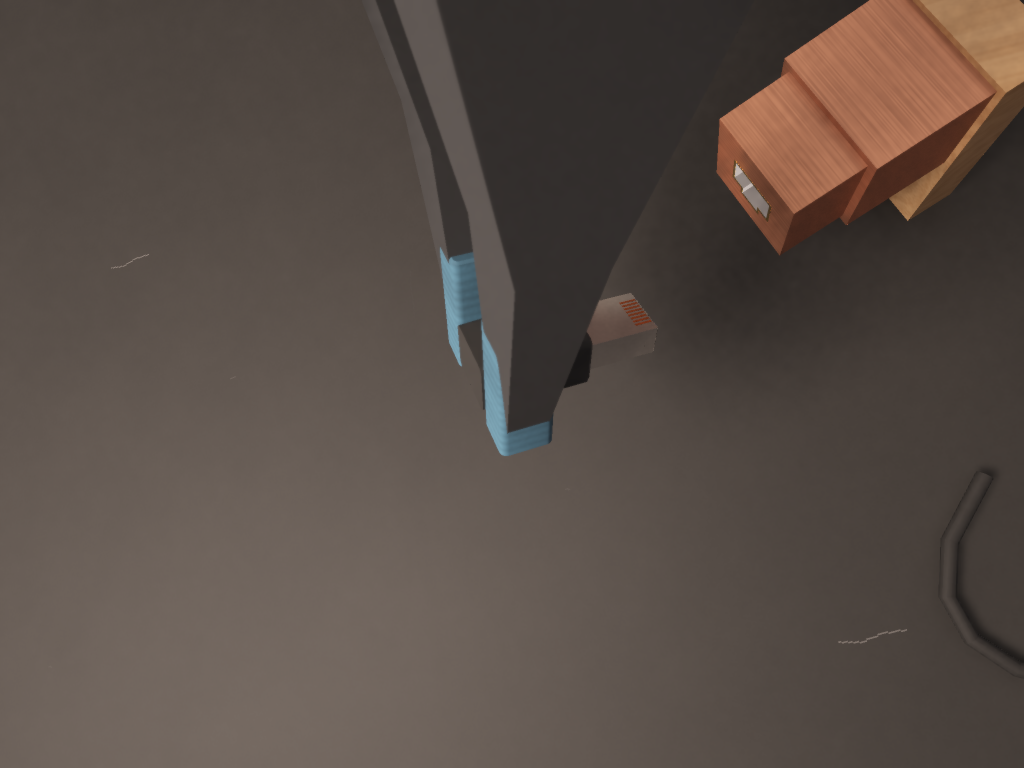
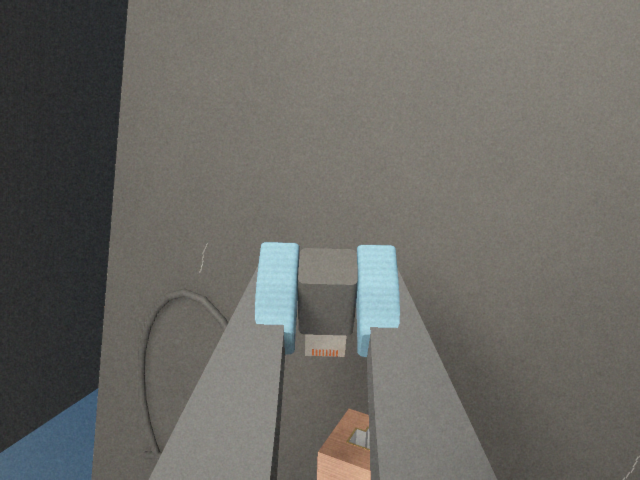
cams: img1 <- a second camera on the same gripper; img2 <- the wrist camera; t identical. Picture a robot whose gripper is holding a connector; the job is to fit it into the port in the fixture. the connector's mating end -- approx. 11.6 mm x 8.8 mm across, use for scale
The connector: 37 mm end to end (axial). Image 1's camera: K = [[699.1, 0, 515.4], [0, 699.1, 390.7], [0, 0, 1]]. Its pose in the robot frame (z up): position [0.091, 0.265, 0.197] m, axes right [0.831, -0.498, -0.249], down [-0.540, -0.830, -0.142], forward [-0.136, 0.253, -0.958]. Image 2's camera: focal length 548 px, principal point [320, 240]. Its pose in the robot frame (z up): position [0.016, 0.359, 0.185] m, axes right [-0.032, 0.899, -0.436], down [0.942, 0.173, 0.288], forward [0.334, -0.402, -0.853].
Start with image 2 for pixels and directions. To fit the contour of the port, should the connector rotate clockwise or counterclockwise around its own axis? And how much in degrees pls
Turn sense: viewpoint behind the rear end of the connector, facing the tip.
Clockwise, 25°

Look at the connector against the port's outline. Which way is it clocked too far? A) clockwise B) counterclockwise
B
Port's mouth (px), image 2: [369, 441]
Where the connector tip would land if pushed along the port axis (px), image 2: [321, 443]
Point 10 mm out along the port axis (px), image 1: [711, 217]

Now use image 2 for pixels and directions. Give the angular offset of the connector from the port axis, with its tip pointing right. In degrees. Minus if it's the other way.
-1
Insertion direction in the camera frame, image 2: [-0.03, 0.94, 0.33]
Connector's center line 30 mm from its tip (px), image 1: [506, 357]
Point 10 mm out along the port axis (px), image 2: [371, 415]
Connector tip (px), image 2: [325, 347]
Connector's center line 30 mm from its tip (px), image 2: [327, 284]

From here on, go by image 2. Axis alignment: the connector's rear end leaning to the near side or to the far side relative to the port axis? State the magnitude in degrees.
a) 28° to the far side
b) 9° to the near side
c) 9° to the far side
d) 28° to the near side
d

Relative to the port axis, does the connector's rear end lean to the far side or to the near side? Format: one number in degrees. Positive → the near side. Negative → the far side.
28
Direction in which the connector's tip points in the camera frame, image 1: [0.94, -0.26, 0.24]

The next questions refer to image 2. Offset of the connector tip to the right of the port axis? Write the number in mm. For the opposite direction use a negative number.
-15.5
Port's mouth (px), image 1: [751, 191]
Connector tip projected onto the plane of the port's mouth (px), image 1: [793, 224]

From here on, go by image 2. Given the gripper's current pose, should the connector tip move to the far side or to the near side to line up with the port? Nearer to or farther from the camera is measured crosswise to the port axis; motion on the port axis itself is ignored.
Far side

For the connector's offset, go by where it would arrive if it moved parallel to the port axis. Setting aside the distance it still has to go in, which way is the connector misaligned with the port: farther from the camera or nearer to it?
Nearer
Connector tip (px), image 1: [642, 321]
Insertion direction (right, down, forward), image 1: [0.83, -0.54, -0.14]
